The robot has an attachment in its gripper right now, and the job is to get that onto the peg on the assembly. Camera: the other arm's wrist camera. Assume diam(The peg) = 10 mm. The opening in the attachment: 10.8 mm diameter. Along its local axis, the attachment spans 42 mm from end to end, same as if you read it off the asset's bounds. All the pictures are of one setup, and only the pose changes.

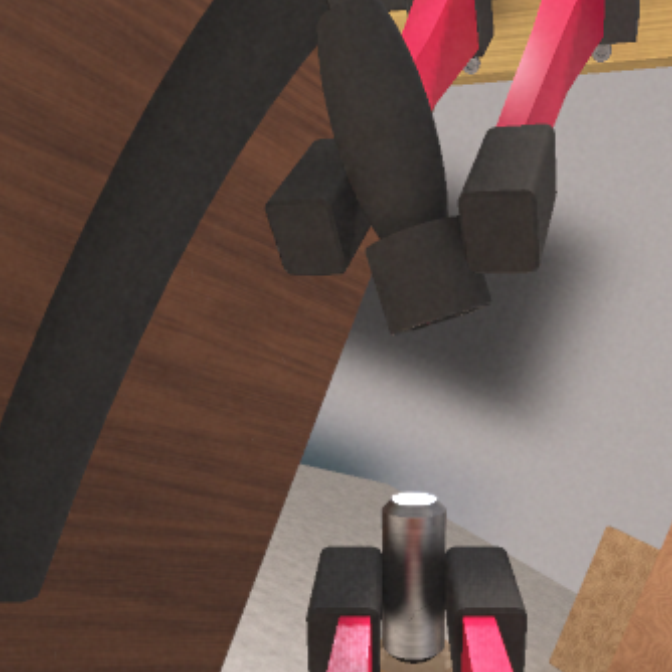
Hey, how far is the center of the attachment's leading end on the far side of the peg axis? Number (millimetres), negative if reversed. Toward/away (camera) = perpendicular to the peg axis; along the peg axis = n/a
-5.2
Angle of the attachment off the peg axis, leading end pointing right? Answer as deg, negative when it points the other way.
17
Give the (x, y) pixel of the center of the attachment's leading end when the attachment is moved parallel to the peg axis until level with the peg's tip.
(439, 508)

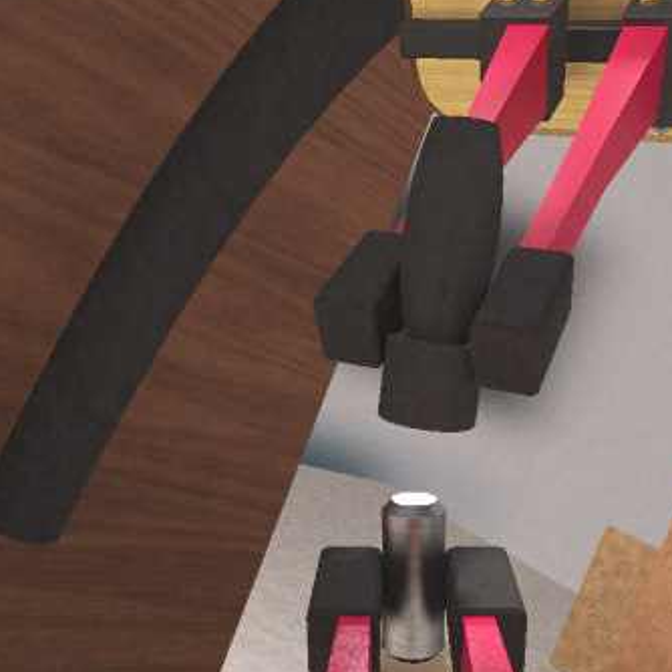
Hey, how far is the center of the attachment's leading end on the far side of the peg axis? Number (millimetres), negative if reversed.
0.4
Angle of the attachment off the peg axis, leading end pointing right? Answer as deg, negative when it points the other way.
-7
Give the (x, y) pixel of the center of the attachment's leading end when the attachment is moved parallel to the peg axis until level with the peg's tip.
(425, 498)
